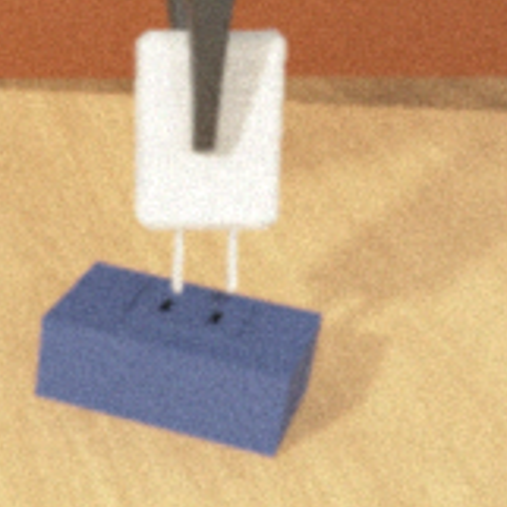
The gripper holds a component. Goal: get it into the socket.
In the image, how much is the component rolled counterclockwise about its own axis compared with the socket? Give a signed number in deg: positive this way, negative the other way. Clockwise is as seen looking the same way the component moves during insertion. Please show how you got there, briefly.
Across its leading end, its midline runs from (173, 290) to (233, 289)
Matched to the socket, that would run from (174, 288) to (232, 291)
So it's rolled about 22° counterclockwise
=> +22
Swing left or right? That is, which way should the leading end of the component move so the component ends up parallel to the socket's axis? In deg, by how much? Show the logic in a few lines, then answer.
Leading end at (203, 290)
30 mm back along its center line: (206, 159)
If it were straight, that would be at (222, 167)
The difference has a component of 17.4 px left
At about 4.41 px/mm, that's 17.4 / 4.41 = 3.9 mm
Its top leans asin(3.9 / 30) = 7° that way, so its leading end points right
=> 7° left
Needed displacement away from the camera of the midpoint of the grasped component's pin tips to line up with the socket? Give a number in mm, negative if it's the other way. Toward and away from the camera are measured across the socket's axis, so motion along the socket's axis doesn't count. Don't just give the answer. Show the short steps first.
Leading end at (203, 290), socket at (191, 311)
Gap along the axis ≈ 8.6 mm
Pushed straight in, it lands at (198, 323)
Its miss has a component of 10.7 px towards the camera
Scale that way ≈ 1.75 px/mm
Offset = 10.7 / 1.75 = 6.1 mm
=> +6.1
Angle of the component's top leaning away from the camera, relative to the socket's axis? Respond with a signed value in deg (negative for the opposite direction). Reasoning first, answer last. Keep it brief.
If it were straight, the component would be seen about 66° from end-on
It's seen about 81° from end-on
Its top leans 81 - 66 = 15° away from the camera, so its leading end points towards the camera
=> +15
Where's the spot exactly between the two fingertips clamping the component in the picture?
(195, 148)
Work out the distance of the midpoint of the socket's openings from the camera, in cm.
32.9 cm
